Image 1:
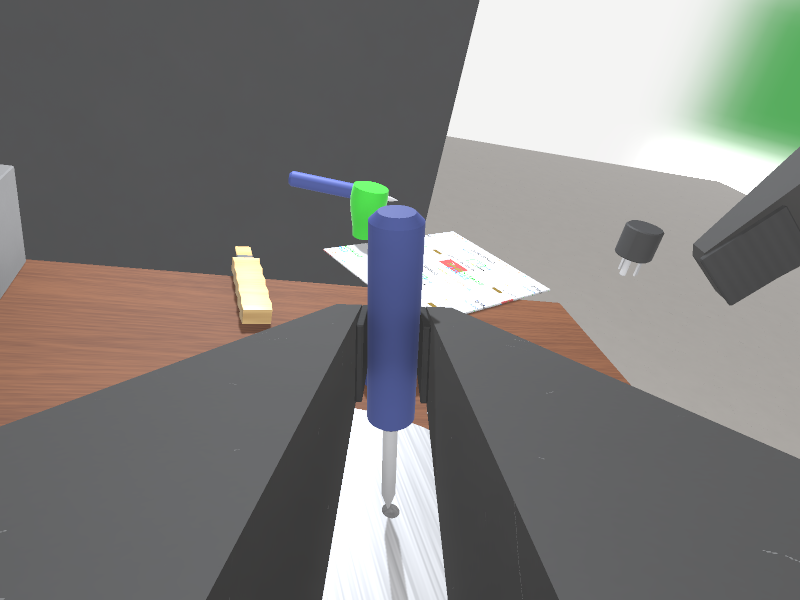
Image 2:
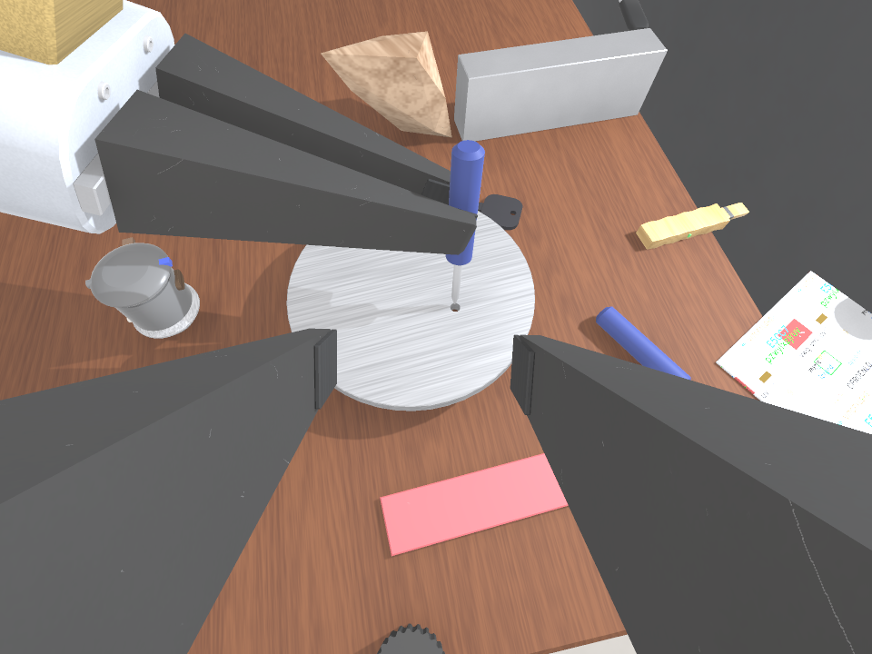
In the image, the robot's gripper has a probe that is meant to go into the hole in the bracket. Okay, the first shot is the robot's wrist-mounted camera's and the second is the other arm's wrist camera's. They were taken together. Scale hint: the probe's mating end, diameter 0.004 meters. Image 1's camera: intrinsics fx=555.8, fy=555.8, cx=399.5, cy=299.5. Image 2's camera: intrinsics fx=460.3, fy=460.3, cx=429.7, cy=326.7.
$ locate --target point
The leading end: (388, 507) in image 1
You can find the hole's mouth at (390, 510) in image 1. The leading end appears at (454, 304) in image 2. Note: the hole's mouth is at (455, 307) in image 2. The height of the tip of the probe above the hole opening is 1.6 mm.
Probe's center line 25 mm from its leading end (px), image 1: (389, 442)
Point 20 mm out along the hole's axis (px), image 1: (404, 461)
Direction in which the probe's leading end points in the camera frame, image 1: [-0.03, 0.88, 0.48]
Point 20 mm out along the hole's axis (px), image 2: (457, 286)
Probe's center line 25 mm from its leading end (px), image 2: (457, 270)
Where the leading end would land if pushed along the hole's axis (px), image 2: (454, 305)
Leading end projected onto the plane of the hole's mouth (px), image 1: (386, 511)

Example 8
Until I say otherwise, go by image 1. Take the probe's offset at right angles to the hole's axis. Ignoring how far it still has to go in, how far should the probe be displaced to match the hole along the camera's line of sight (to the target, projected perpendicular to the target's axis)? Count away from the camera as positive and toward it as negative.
+0.7 mm

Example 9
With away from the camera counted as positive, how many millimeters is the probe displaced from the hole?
-0.7 mm

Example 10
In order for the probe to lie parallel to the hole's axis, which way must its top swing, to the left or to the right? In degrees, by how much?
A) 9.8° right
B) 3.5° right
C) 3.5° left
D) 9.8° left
A

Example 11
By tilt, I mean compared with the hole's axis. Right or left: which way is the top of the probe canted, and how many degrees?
Left, 9.8 degrees

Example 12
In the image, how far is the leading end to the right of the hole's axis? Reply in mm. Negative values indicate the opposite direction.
-1.0
